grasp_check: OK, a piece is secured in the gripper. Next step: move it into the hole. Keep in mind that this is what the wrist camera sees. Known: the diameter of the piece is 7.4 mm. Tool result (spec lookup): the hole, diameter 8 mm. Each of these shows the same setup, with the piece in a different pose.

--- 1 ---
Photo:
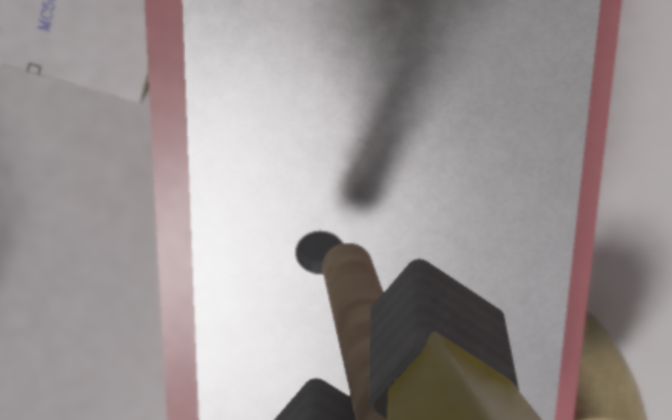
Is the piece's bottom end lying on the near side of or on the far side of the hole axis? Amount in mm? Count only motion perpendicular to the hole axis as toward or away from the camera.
Near side, 3 mm
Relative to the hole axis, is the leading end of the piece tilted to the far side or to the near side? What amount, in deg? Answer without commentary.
Far side, 10 degrees
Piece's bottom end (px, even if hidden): (347, 265)
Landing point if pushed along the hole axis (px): (347, 233)

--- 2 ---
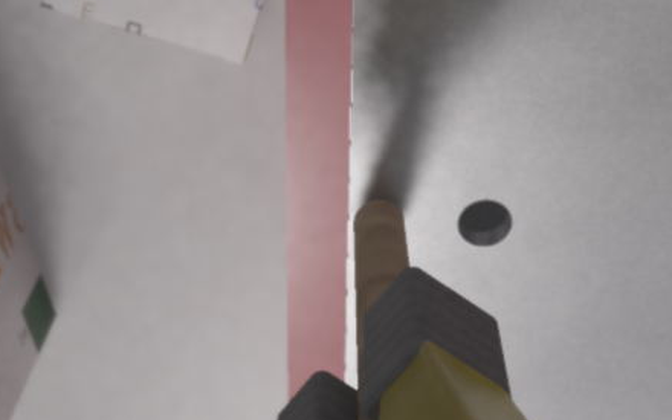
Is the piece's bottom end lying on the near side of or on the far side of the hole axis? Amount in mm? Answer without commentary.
Near side, 3 mm
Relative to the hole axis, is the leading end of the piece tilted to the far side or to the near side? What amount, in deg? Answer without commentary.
Far side, 2 degrees
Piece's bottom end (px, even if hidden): (378, 221)
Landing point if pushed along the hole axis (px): (378, 220)

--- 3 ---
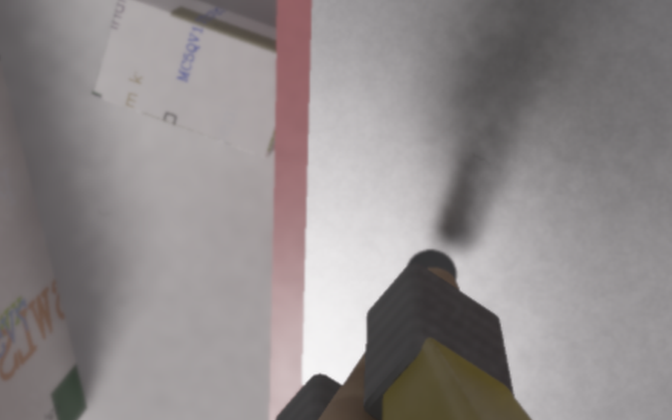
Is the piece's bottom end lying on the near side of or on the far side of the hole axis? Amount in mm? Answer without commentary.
Near side, 1 mm
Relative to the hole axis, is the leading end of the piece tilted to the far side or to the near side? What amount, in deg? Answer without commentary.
Far side, 7 degrees
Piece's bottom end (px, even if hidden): (435, 292)
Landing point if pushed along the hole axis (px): (438, 267)
